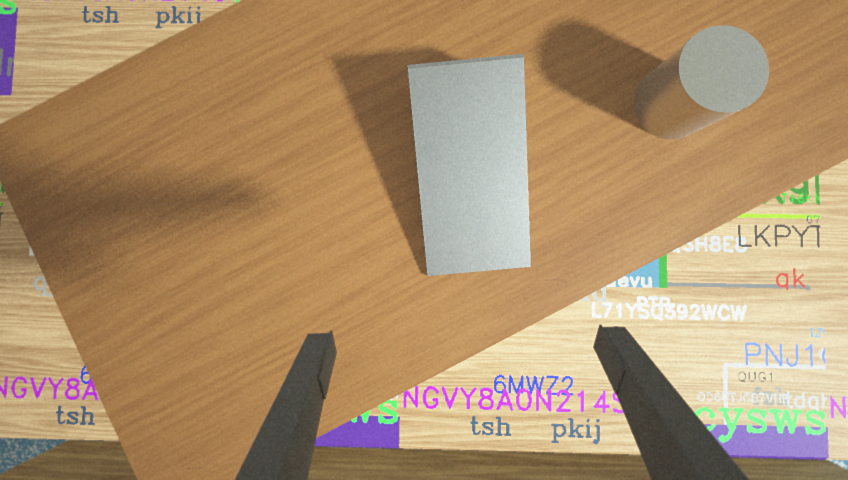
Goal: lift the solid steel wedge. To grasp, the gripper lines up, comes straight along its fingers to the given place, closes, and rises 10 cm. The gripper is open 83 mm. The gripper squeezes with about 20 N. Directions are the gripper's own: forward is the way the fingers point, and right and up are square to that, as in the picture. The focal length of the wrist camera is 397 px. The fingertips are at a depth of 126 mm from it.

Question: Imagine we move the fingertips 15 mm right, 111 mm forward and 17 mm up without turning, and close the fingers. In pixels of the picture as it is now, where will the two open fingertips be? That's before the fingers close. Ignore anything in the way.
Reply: (398, 163) and (554, 159)

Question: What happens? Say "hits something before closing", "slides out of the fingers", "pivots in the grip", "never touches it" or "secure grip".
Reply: never touches it
